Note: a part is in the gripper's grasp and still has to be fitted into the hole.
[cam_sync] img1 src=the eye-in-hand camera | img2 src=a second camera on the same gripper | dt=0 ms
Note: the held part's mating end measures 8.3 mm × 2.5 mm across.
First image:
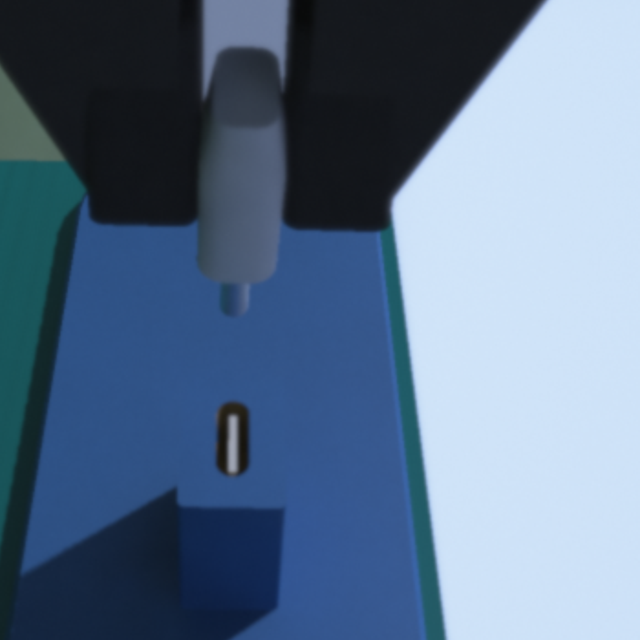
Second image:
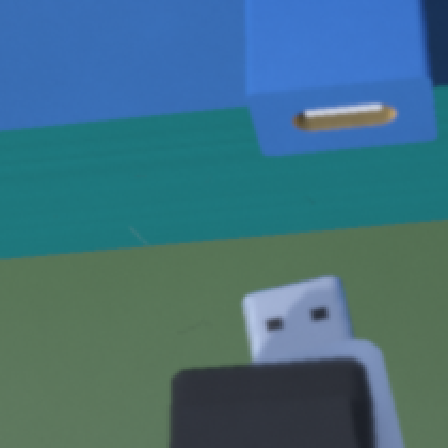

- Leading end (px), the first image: [234, 280]
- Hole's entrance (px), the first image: [233, 437]
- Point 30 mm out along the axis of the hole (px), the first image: [239, 199]
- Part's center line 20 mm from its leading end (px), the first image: [244, 126]
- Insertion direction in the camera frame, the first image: [-0.03, 0.76, 0.65]
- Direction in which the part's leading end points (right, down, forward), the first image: [-0.05, 0.65, 0.76]
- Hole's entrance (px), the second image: [343, 117]
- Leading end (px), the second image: [291, 290]
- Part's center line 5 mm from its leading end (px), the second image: [302, 345]
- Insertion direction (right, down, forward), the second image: [-0.01, -0.79, 0.61]
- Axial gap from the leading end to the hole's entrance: 16.0 mm
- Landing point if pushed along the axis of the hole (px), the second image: [287, 124]
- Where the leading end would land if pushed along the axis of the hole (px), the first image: [231, 397]
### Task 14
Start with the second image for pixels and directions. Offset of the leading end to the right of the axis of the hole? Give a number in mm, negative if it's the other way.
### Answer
-4.9
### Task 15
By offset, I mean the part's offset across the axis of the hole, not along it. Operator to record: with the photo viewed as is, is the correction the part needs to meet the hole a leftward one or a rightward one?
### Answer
Rightward
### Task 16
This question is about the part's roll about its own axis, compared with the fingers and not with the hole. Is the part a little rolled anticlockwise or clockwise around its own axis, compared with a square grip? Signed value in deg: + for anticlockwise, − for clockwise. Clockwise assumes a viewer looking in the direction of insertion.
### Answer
0
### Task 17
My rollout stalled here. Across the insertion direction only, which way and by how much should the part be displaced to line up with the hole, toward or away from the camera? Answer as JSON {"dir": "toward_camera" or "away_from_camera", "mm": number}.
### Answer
{"dir": "toward_camera", "mm": 0.7}
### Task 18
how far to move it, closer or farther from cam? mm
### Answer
closer, 0.7 mm
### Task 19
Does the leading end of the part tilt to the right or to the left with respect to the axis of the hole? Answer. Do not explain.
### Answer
Left
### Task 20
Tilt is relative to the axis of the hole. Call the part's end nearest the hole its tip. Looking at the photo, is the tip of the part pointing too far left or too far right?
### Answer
It's pointing too far left.
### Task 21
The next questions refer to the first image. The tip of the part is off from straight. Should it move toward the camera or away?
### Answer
toward
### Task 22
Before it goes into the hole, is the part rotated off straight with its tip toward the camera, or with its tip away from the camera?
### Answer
It's rotated with its tip away from the camera.
